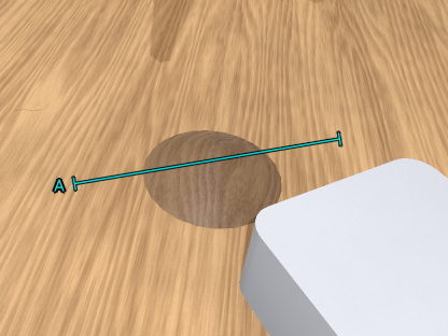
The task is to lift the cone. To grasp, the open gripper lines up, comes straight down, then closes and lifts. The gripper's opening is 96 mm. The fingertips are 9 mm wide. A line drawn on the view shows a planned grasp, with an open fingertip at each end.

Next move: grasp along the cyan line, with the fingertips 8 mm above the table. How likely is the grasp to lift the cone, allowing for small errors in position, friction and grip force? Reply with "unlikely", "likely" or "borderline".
unlikely
